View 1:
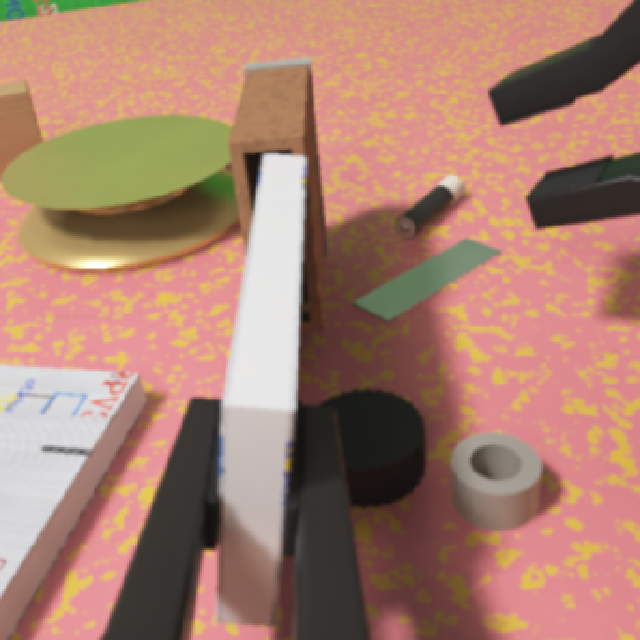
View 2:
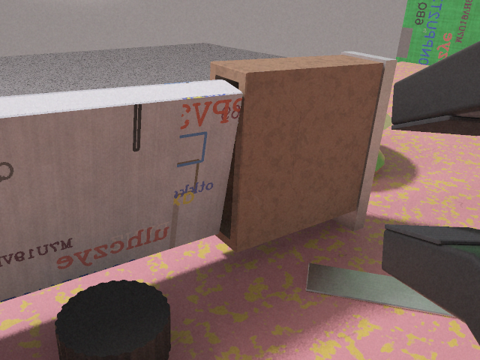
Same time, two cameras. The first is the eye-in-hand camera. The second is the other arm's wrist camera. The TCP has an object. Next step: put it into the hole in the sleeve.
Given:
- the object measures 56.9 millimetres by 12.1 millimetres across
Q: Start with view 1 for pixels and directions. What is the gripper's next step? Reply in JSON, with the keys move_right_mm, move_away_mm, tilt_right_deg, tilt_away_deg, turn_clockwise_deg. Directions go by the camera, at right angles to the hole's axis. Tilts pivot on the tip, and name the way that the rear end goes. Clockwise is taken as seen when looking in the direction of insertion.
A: {"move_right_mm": 0.0, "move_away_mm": -0.2, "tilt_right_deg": 0, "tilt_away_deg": 0, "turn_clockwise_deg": -10}
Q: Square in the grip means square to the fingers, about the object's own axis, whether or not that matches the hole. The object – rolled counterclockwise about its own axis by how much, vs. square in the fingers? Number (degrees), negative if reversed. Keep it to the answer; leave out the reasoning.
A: 0
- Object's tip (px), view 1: (278, 244)
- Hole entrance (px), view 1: (278, 242)
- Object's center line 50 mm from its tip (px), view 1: (269, 340)
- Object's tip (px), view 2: (221, 161)
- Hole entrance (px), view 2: (223, 161)
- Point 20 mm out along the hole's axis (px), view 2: (173, 171)
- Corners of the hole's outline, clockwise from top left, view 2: (215, 74), (239, 82), (230, 239), (210, 223)
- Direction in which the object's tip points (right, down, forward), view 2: [0.81, -0.20, 0.56]
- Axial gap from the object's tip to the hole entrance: 0.8 mm
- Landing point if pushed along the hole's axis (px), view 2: (223, 161)
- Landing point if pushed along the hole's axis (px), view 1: (279, 243)
